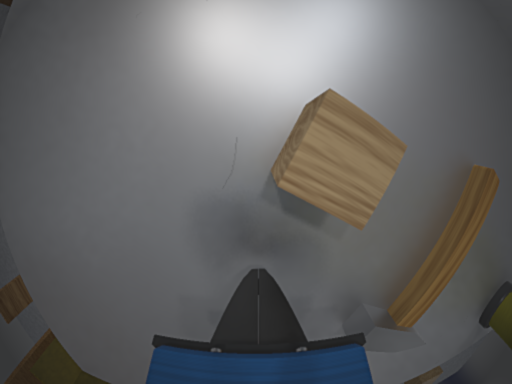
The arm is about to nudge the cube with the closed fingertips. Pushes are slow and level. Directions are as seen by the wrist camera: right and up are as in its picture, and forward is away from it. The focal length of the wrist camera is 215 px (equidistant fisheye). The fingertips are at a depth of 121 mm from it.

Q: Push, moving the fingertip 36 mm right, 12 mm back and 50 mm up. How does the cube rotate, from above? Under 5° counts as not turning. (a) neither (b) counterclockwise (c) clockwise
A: b

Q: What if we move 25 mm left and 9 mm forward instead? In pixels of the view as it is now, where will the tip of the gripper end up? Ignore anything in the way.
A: (219, 265)

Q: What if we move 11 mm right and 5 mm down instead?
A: (277, 278)
